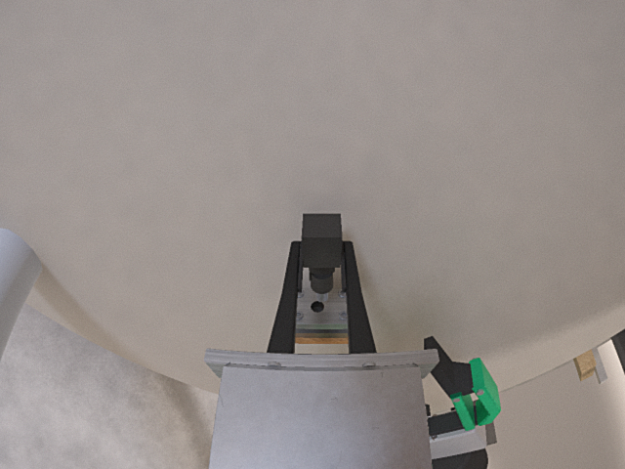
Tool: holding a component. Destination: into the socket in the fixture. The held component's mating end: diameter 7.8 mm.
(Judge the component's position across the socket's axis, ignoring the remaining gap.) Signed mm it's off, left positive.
-2.8 mm
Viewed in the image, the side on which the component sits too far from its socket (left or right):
Right
